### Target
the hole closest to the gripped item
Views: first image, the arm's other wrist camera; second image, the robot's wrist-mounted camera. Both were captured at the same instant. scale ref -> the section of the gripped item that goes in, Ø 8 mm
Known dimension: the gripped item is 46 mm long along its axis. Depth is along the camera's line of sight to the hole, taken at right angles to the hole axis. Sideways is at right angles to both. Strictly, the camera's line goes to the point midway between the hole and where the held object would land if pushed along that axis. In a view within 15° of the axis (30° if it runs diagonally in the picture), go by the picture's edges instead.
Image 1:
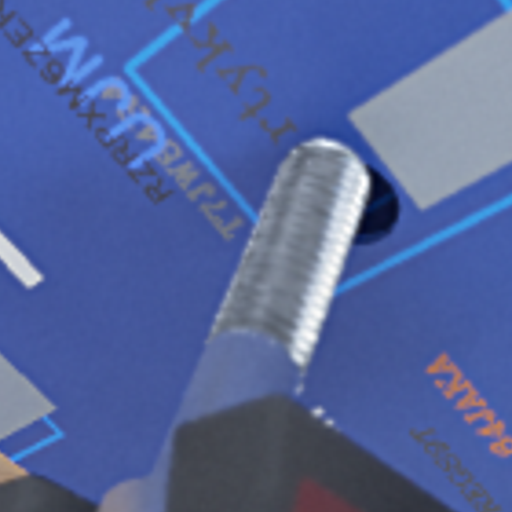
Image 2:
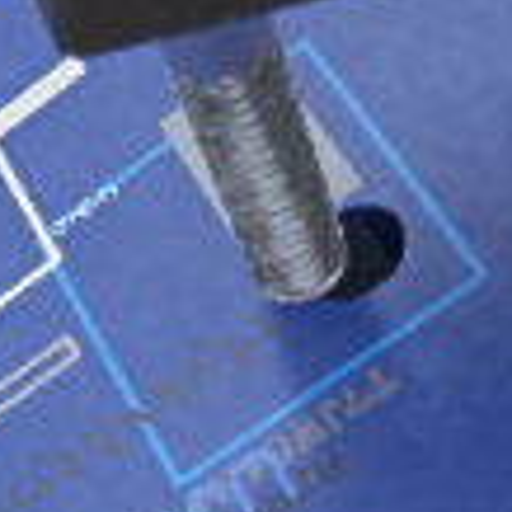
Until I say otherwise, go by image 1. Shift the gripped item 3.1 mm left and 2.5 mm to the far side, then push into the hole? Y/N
No. That move goes the wrong way. Swing the gripped item's rear end 5° left and 4° to the near side, pivoting on its tip. Move the gripped item 3.1 mm right and 2.5 mm to the far side. Then guide it straight in.
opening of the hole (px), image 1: (351, 203)
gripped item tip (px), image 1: (326, 175)
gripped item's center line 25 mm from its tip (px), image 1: (248, 378)
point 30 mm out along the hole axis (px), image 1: (242, 423)
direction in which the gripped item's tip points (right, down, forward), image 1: [0.27, -0.76, 0.59]
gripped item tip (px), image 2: (300, 263)
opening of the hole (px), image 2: (352, 251)
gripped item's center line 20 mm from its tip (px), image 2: (232, 79)
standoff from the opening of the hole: 1.5 mm
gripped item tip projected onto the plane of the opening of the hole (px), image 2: (307, 274)
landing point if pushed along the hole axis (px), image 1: (331, 166)

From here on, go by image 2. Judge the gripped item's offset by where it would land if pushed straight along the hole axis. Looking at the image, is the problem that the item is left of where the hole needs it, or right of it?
It's left of it.

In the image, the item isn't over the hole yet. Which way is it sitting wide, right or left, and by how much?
Left, 4.0 mm
